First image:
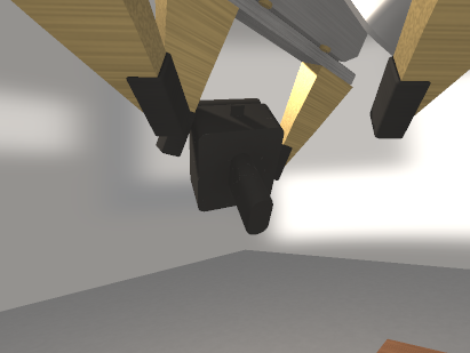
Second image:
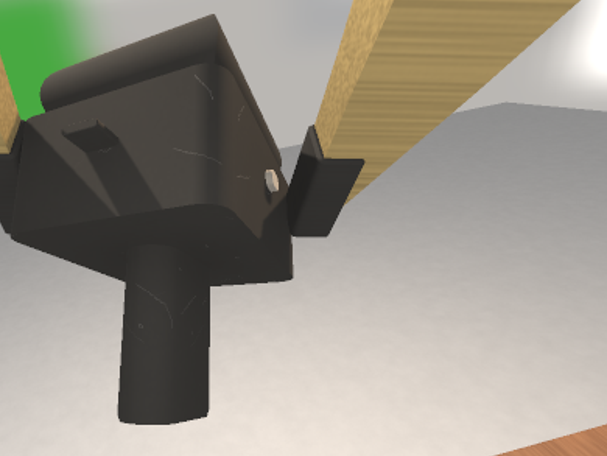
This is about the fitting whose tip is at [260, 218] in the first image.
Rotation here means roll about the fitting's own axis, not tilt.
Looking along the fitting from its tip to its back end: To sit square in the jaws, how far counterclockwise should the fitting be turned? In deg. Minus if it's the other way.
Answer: -27
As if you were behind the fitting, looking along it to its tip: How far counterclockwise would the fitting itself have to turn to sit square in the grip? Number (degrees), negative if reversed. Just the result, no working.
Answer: 27
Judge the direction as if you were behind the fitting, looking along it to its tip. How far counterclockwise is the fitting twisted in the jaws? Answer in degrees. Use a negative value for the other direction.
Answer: -27
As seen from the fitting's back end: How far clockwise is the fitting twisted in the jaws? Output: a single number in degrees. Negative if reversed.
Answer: 27
